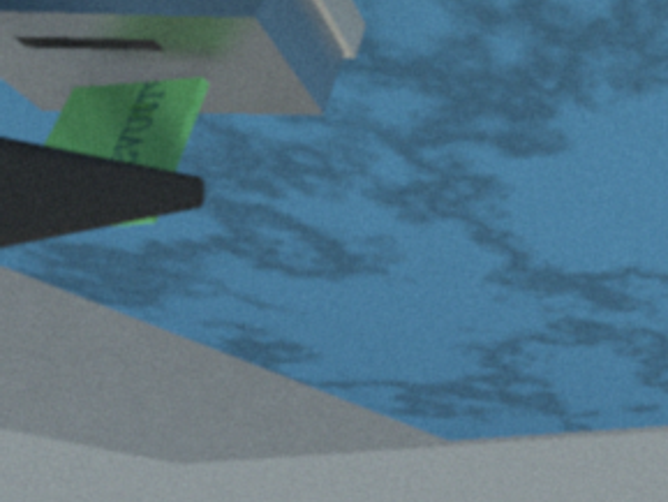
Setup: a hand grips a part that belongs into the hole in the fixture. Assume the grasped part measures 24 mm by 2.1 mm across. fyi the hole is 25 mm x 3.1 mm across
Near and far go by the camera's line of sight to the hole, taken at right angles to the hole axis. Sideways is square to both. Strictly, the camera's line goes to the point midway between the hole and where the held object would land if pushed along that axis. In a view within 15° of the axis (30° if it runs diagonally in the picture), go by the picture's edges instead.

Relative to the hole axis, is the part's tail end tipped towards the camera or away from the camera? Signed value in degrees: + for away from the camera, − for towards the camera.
-4.3

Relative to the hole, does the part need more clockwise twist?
Yes.

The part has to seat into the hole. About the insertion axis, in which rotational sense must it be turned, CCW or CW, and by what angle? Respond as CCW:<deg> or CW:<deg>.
CW:3.7

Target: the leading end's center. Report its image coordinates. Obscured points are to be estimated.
(142, 85)

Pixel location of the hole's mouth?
(90, 43)

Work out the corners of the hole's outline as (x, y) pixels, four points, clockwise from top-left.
(12, 36), (154, 39), (165, 50), (26, 47)

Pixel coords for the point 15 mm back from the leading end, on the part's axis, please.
(114, 146)

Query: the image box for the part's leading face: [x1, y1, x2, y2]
[74, 76, 209, 93]

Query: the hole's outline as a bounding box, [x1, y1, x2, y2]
[12, 36, 165, 50]

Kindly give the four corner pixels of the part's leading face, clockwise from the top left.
(74, 86), (202, 76), (209, 83), (82, 93)

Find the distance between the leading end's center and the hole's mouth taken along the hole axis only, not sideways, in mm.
4.2 mm

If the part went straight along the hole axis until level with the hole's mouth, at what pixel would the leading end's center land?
(151, 68)
